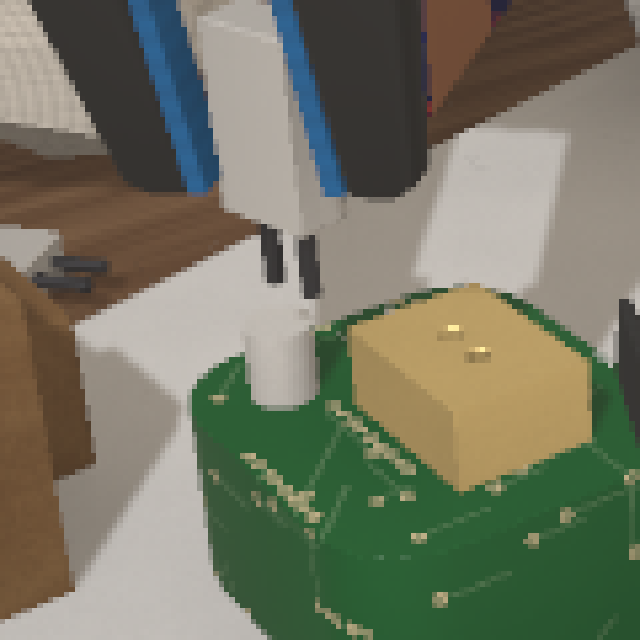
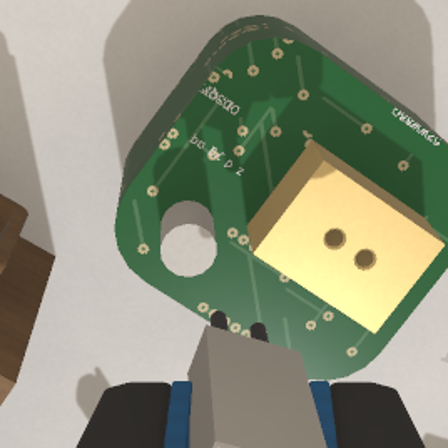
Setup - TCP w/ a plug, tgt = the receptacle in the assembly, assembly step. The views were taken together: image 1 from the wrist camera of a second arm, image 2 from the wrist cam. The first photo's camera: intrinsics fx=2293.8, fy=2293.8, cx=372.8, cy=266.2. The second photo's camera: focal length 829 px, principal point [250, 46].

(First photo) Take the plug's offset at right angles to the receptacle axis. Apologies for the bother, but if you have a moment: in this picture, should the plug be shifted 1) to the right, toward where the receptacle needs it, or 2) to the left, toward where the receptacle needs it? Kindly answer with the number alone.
1

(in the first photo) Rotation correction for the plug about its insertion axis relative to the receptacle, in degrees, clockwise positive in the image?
+16

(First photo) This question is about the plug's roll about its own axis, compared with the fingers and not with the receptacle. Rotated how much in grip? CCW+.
-20°

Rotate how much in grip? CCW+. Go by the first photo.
+20°

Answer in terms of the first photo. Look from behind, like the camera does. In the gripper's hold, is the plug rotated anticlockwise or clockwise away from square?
It's rotated clockwise by 20 degrees.

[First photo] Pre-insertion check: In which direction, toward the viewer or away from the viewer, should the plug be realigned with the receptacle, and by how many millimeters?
Toward the viewer, 1.6 mm
